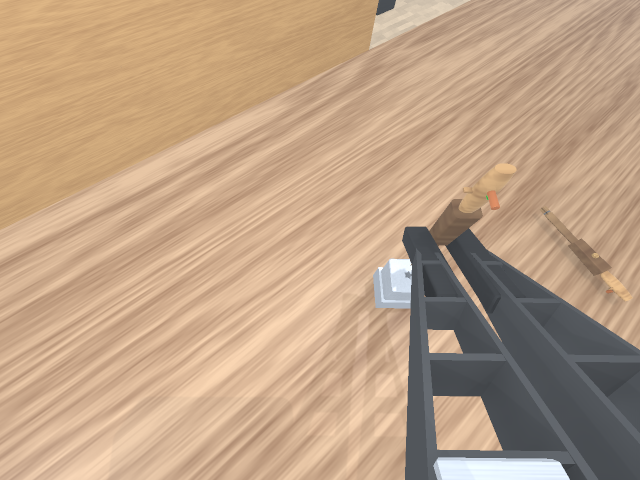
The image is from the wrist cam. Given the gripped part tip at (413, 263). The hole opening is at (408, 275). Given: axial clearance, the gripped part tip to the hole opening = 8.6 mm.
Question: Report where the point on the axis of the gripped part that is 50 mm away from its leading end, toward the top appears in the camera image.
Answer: (467, 208)
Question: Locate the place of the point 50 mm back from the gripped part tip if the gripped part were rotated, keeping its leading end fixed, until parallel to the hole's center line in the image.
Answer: (472, 203)
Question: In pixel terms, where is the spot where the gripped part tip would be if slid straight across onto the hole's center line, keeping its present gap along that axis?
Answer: (414, 269)
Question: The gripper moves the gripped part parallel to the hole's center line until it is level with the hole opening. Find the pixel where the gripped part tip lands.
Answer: (407, 269)
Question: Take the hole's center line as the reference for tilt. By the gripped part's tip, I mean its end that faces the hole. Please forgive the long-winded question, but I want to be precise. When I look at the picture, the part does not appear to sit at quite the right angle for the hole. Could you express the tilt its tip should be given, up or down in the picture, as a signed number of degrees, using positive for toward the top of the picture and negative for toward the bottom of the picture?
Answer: -2°
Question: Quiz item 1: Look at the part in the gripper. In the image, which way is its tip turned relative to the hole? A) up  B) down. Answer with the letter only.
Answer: A
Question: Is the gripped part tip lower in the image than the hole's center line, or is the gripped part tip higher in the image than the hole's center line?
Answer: higher
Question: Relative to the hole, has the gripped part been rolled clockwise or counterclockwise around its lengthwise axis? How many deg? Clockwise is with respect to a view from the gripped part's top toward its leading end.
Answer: Can't tell exactly from this view: somewhere between 14° clockwise and 16° counterclockwise. I'd look again from closer, or from another side.
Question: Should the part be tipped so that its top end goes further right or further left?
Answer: right
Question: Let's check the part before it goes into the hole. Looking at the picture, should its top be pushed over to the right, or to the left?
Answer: Right
